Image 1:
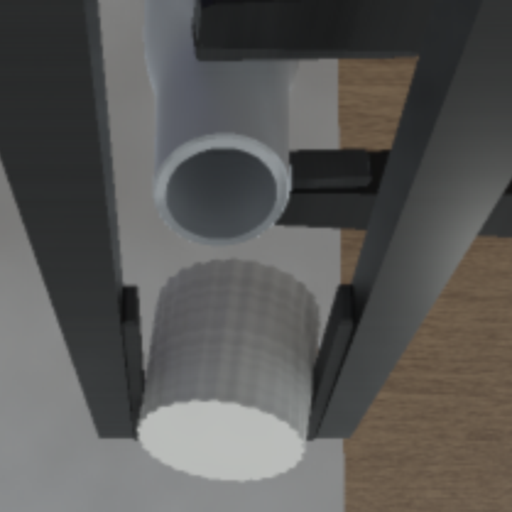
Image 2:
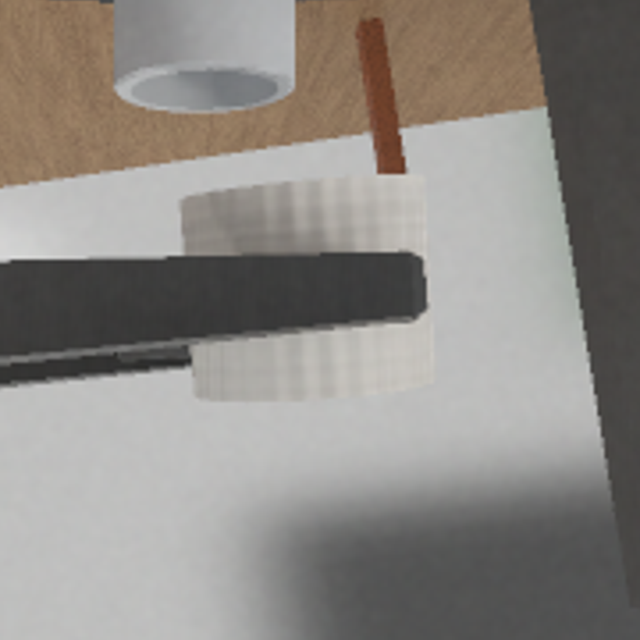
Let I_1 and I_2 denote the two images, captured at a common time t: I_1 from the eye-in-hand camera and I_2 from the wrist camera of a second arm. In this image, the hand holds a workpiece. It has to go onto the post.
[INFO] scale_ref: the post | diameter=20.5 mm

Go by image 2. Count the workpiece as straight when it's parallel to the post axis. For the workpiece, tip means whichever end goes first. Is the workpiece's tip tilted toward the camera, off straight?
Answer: Yes.

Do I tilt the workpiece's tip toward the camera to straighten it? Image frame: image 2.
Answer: No.

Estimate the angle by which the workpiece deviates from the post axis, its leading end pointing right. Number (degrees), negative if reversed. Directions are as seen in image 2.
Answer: -4

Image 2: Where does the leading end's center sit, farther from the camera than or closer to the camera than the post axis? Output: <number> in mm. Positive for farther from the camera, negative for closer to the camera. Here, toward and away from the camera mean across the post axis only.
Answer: -3

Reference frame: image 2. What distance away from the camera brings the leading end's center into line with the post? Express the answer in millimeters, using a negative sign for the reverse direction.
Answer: 3

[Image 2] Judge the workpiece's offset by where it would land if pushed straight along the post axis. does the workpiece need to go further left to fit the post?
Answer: yes

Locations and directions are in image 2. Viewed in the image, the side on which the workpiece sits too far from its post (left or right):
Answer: Right
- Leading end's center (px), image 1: x=238, y=315
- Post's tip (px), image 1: x=221, y=196
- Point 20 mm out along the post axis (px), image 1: x=219, y=314
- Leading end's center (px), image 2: x=299, y=189
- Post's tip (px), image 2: x=204, y=91
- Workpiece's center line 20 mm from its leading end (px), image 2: x=312, y=370
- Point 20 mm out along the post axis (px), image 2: x=204, y=266
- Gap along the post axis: 12 mm
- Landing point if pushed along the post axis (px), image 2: x=299, y=80
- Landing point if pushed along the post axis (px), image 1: x=238, y=249

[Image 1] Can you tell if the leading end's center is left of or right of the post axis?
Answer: Right

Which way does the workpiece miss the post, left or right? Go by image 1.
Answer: right
